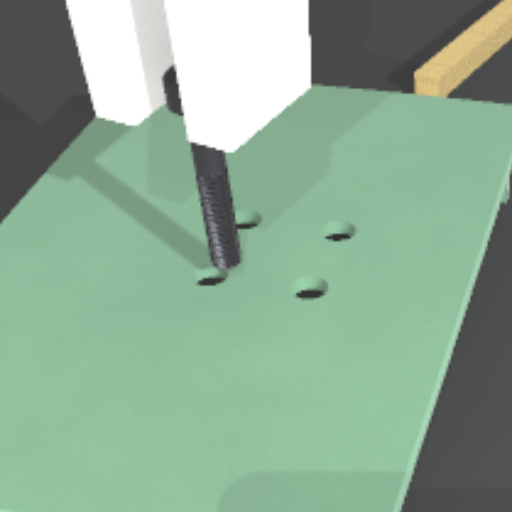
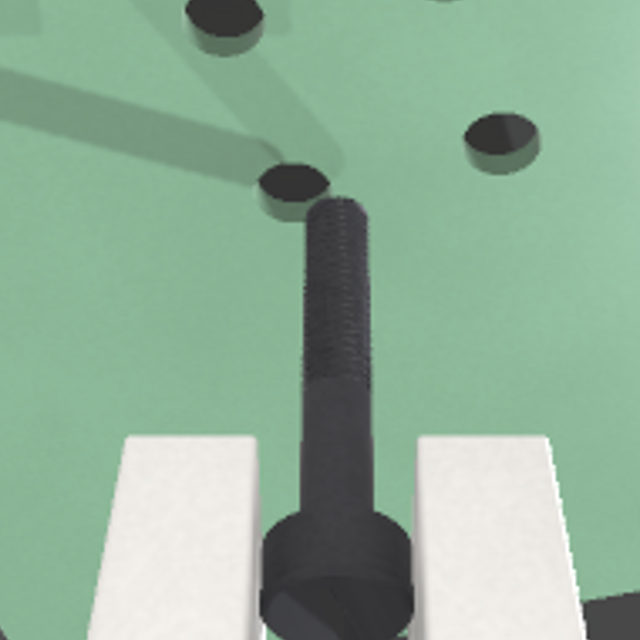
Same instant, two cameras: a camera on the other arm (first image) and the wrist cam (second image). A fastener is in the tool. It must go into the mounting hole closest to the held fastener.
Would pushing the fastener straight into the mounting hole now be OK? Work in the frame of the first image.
No. Tilt the fastener's back end 3 deg right and 3 deg away from the camera, pivoting on its tip. Shift the fastener 3.5 mm left and 2.2 mm away from the camera. Then guide it straight in.
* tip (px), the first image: [226, 261]
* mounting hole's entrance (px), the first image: [210, 274]
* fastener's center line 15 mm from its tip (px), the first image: [215, 196]
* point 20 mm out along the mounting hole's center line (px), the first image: [199, 186]
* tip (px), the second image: [336, 217]
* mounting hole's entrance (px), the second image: [293, 193]
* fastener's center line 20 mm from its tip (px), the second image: [336, 387]
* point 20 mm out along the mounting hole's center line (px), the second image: [288, 343]
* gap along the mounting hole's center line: 4.3 mm
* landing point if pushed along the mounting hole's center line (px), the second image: [336, 188]
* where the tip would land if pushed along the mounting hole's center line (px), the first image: [228, 279]
